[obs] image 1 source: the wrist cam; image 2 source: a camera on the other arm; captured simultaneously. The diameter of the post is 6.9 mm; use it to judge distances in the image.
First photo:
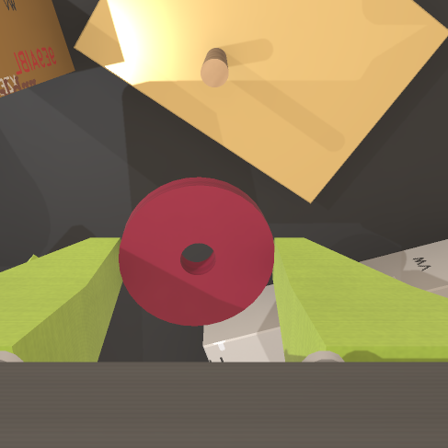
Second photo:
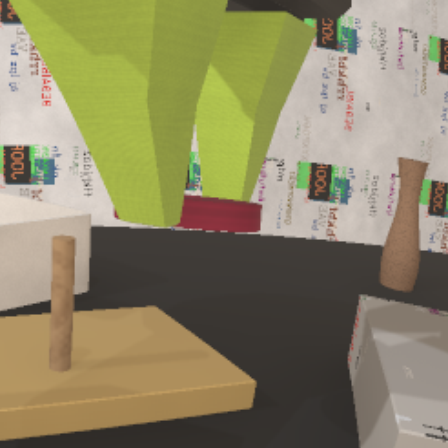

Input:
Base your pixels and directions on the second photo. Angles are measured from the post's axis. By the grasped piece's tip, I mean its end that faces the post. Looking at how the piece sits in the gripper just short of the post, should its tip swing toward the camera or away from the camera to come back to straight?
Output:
Its tip should swing 6.1° away from the camera.
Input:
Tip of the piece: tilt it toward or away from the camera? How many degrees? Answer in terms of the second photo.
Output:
Away, 6.1°
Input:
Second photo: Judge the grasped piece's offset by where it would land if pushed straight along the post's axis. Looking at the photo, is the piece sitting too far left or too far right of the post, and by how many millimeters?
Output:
Too far right, 33.2 mm
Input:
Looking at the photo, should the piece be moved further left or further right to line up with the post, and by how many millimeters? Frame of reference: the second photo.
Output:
Further left, 33.2 mm
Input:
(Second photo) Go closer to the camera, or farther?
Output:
Farther.
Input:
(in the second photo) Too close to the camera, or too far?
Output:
Too close.
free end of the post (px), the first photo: (214, 73)
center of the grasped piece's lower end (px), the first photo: (197, 247)
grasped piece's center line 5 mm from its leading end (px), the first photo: (197, 256)
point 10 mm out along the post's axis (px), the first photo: (213, 78)
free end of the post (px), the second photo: (63, 237)
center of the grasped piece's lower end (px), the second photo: (186, 222)
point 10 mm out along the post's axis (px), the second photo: (64, 204)
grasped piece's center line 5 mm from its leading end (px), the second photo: (188, 202)
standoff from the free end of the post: 11.4 mm
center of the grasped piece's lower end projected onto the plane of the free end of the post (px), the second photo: (183, 267)
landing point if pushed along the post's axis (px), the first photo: (199, 226)
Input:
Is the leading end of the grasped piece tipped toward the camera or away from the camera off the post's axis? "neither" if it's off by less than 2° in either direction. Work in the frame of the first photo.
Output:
away
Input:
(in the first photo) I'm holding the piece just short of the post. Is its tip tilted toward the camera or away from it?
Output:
Away from the camera.
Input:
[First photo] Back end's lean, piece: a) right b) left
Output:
a
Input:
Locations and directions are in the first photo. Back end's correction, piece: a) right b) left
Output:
b
